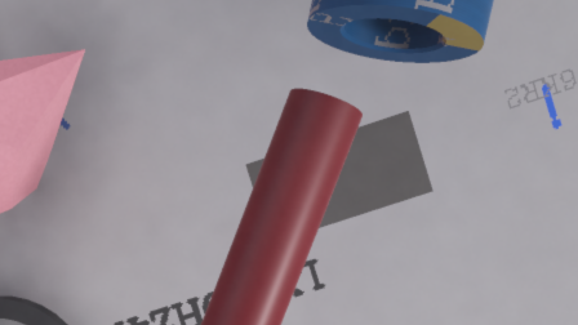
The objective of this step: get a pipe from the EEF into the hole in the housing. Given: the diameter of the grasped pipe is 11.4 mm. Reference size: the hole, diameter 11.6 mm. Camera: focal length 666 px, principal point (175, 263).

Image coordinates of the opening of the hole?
(391, 36)
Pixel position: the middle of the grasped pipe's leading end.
(325, 103)
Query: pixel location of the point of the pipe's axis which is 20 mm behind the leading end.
(277, 228)
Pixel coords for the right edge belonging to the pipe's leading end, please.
(362, 115)
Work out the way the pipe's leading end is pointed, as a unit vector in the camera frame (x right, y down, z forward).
[0.35, -0.93, -0.07]
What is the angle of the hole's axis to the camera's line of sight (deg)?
73
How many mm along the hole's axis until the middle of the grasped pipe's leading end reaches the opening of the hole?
5.4 mm
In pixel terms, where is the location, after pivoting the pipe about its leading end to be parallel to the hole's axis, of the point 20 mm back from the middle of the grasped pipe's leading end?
(298, 234)
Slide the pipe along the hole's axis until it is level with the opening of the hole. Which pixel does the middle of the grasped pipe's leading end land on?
(333, 67)
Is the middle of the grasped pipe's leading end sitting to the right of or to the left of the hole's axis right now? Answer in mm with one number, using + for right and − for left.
-6.6
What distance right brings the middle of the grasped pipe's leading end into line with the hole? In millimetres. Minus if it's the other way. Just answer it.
+6.6
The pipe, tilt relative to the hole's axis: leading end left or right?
right
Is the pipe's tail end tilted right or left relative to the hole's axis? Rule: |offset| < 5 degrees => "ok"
left
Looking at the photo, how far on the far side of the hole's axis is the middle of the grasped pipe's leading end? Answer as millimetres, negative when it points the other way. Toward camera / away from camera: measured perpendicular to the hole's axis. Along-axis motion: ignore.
+17.8
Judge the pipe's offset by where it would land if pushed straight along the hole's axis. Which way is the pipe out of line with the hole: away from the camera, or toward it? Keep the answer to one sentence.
It is out of line away from the camera.
